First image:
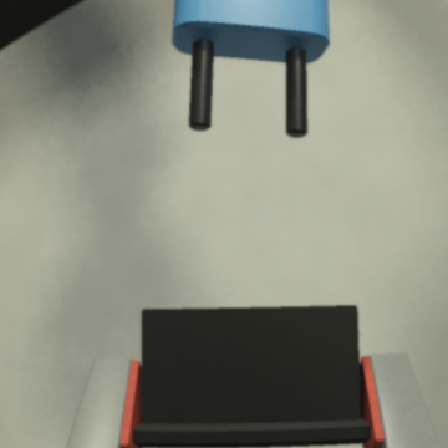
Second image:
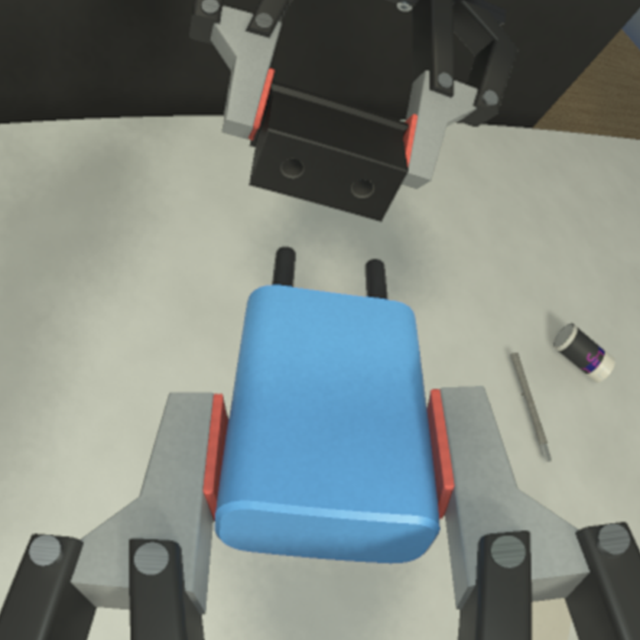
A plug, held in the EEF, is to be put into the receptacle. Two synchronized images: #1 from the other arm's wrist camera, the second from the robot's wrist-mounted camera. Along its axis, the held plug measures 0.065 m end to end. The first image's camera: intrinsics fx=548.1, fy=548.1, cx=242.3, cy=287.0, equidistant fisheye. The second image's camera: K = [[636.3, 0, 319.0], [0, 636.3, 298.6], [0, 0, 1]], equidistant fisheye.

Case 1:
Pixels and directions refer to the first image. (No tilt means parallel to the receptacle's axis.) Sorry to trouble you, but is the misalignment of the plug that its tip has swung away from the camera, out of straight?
Yes
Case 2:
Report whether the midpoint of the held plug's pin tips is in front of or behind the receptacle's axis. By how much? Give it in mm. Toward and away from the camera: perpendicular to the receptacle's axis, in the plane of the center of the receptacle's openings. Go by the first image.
In front, 3.6 mm
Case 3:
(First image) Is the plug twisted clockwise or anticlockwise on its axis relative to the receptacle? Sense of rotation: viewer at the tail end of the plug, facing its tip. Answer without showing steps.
Anticlockwise
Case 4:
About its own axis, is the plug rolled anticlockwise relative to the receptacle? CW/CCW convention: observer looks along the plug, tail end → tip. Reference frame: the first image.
Yes
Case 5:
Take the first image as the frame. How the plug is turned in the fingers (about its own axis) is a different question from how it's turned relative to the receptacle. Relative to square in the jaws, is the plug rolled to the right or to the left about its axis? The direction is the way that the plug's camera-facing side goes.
Left
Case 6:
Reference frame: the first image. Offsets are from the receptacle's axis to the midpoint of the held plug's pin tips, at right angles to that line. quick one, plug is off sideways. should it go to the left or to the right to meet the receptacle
to the left
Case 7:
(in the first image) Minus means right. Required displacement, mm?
0.6 mm
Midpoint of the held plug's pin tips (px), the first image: (248, 131)
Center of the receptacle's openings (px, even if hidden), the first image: (249, 311)
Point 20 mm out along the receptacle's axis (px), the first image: (247, 207)
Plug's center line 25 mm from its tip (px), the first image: (250, 20)
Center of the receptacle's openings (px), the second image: (328, 178)
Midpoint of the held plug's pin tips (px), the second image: (330, 259)
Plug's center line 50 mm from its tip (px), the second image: (328, 456)
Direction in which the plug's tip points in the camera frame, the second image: [0.02, -0.65, 0.76]
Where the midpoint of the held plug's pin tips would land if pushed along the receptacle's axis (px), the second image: (330, 166)
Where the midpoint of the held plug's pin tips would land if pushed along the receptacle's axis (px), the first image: (252, 309)
